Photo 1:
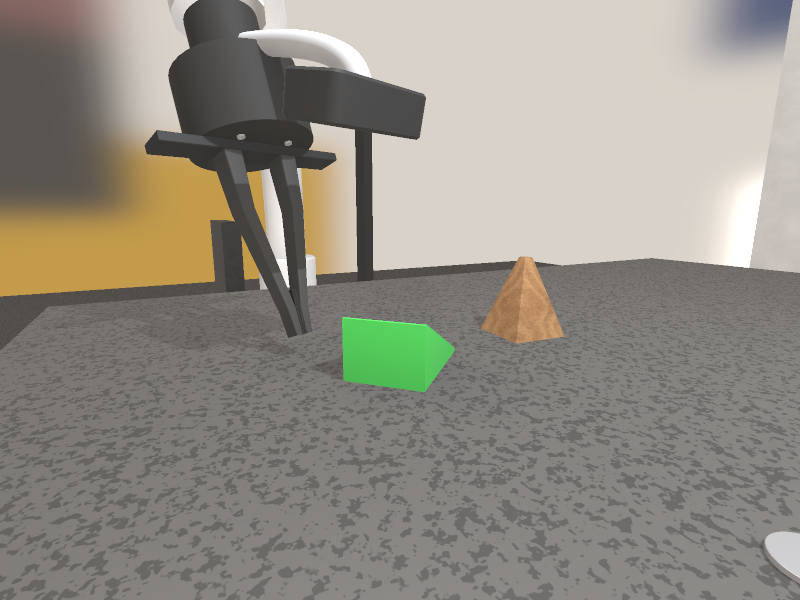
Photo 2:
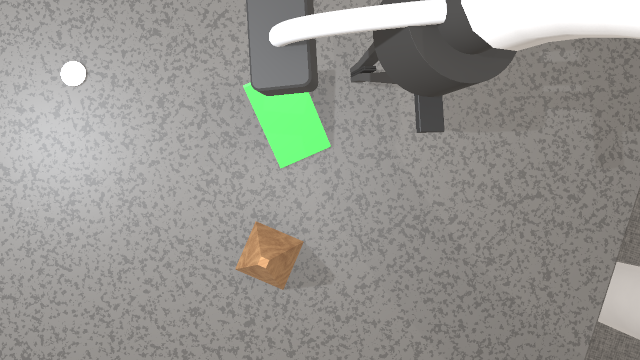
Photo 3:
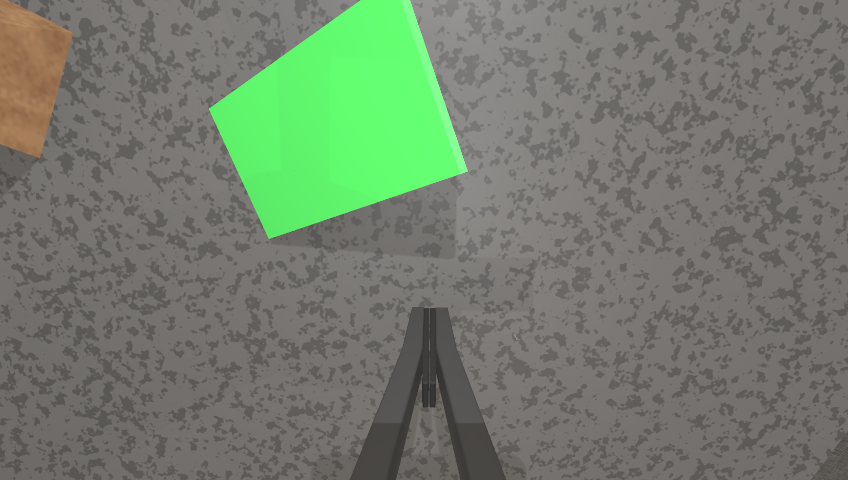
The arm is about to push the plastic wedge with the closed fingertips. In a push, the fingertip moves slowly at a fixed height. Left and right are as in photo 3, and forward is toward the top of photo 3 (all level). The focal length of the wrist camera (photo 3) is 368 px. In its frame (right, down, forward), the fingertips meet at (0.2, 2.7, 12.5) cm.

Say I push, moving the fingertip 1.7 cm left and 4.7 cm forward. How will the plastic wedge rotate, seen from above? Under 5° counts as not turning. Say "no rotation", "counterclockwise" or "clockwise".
no rotation
